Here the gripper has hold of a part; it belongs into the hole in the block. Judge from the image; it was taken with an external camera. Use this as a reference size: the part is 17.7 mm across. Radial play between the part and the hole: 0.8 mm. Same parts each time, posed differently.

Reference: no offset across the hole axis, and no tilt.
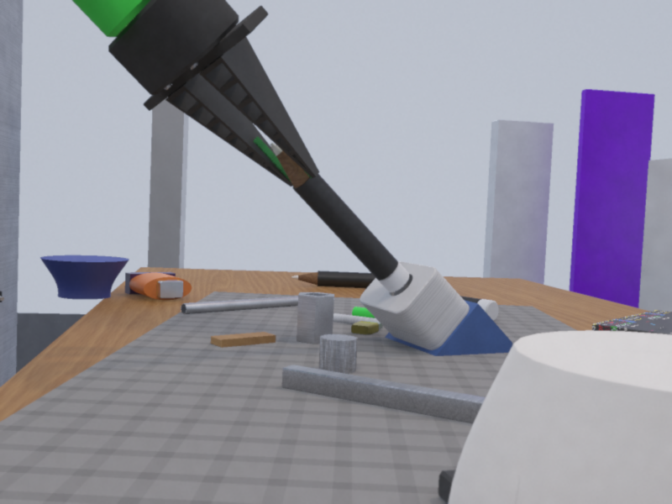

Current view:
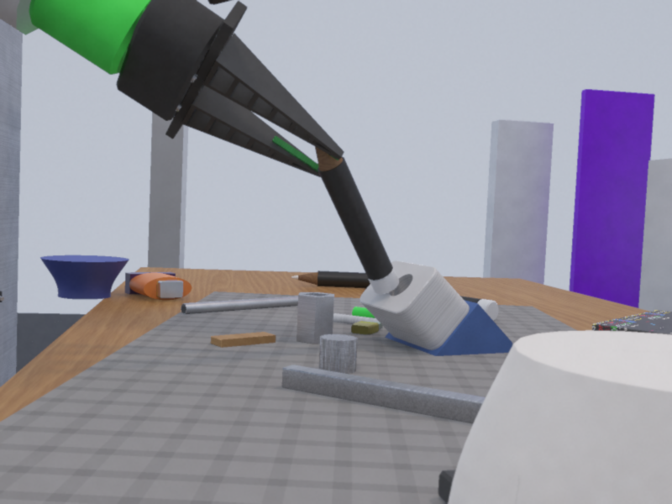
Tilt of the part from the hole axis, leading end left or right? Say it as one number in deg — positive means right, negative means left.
-16
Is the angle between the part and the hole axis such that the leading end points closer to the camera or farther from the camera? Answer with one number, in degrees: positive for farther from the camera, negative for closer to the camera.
7

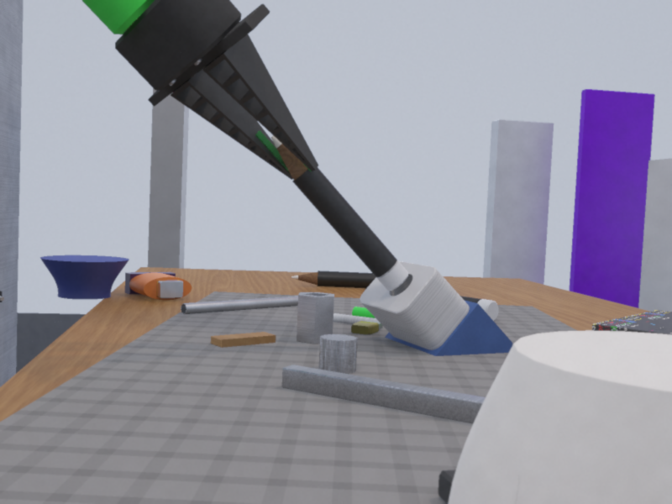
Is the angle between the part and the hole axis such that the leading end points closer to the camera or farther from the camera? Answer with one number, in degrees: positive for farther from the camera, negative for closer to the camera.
-10

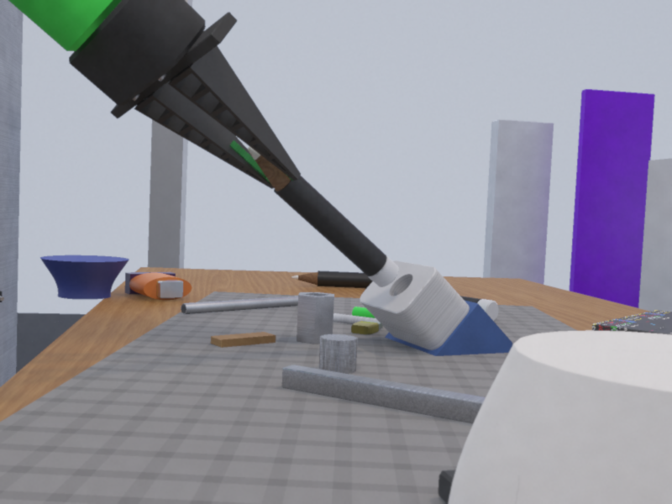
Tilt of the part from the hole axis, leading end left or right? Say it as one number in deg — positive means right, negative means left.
4
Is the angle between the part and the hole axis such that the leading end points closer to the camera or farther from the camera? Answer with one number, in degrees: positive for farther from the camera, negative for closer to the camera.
4

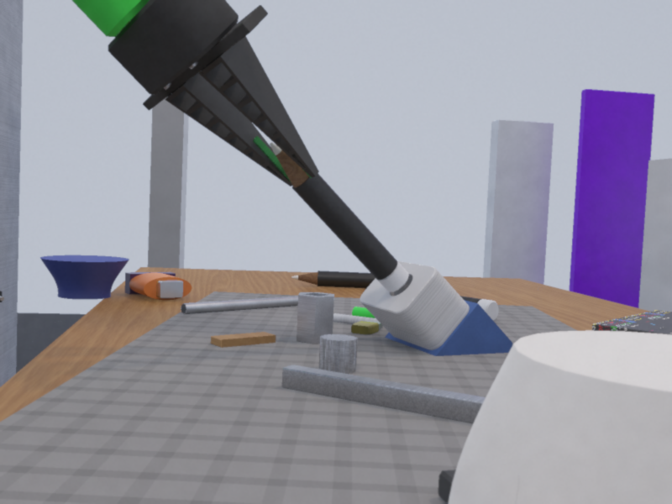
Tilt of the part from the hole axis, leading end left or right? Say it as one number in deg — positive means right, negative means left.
0
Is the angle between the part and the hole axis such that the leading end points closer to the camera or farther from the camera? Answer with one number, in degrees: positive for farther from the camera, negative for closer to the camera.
0

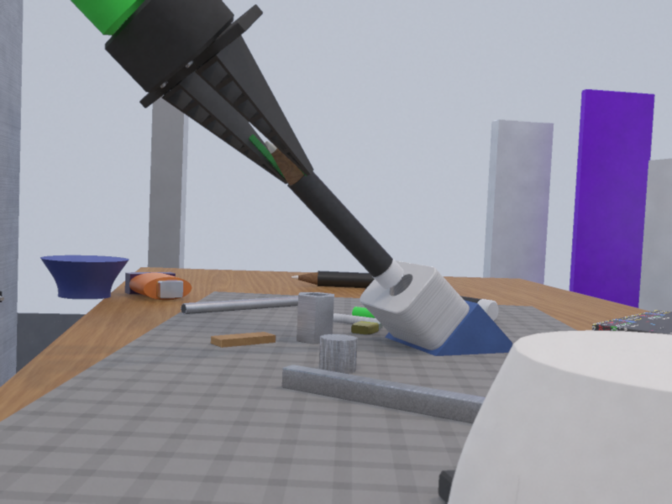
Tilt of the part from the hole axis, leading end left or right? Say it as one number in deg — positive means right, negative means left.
0
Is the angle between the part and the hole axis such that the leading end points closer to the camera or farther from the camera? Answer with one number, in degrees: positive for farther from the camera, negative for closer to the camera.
0

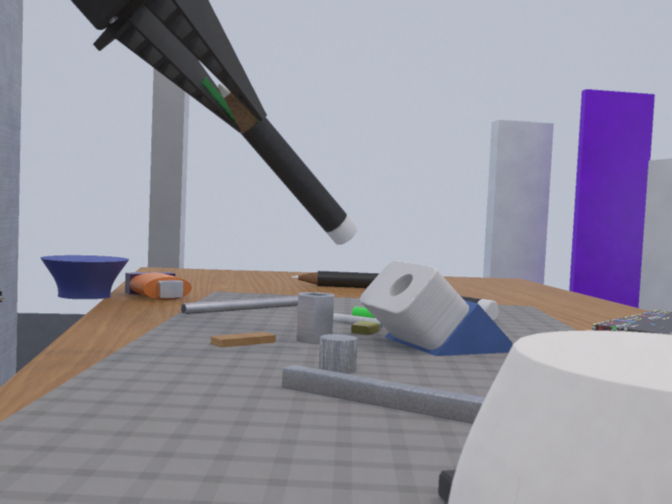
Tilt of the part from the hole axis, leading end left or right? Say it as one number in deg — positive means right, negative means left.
-2
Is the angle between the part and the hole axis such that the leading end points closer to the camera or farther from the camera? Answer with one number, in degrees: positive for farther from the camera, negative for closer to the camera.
3

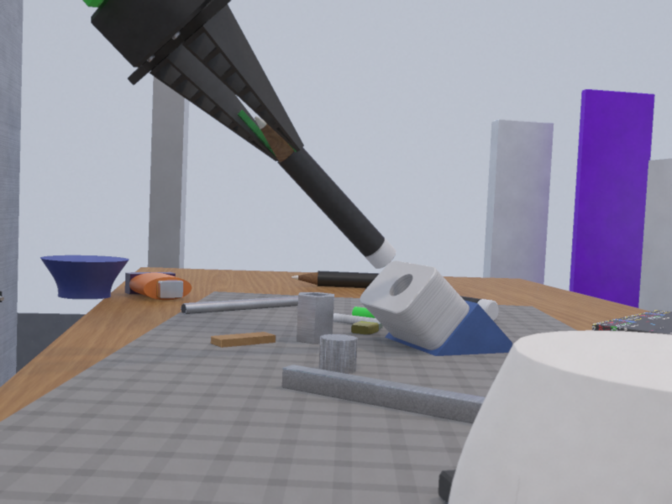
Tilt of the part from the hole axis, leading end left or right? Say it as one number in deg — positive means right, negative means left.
0
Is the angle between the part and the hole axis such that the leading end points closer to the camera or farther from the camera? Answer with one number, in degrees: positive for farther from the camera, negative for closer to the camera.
0
